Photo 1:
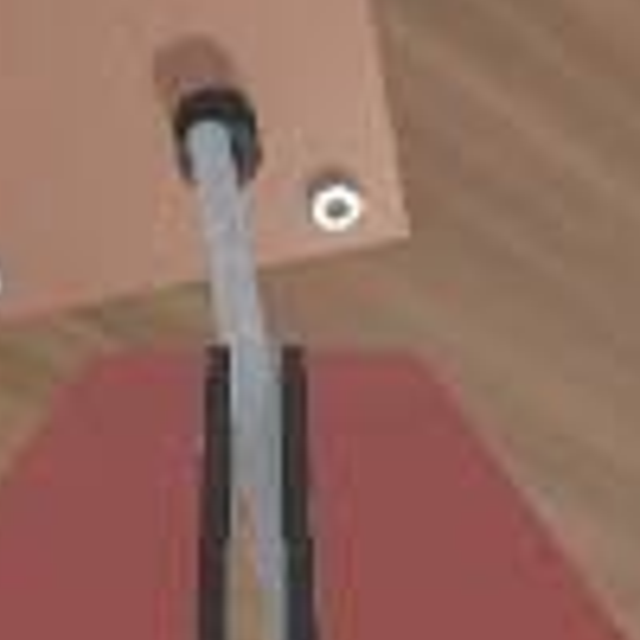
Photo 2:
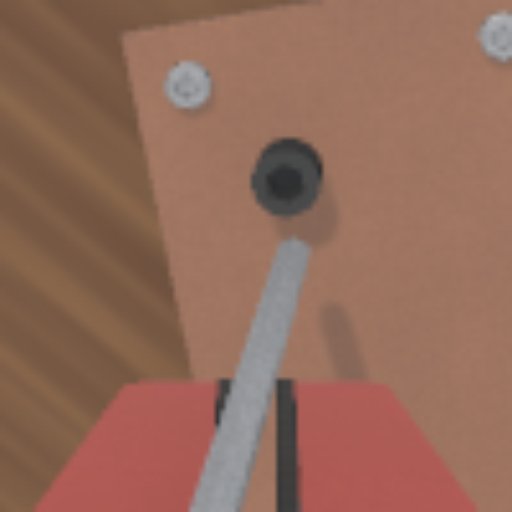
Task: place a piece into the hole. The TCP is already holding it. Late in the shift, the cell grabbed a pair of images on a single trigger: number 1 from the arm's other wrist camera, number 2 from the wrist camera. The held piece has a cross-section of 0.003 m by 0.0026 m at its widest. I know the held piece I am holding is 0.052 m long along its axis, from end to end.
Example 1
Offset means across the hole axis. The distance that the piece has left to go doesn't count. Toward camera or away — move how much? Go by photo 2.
4.7 mm toward the camera.
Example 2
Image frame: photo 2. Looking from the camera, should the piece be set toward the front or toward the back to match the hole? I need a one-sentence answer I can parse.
It should be set toward the front.
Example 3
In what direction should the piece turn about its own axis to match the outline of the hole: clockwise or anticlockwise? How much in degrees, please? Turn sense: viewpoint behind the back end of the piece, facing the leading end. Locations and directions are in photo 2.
Hard to tell from this view: probably between 4° anticlockwise and 42° anticlockwise. I'd look again from closer, or from another side.
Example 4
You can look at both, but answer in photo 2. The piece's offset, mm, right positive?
2.3 mm
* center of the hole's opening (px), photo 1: [219, 158]
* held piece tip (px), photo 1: [207, 136]
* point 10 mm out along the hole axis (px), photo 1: [231, 244]
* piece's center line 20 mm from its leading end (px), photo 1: [240, 326]
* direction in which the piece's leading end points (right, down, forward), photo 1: [-0.12, -0.63, 0.77]
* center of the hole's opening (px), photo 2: [285, 183]
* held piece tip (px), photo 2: [293, 252]
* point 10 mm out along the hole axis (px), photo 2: [275, 215]
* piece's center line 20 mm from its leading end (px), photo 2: [268, 335]
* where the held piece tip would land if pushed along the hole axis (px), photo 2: [297, 238]
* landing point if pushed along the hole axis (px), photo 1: [203, 101]
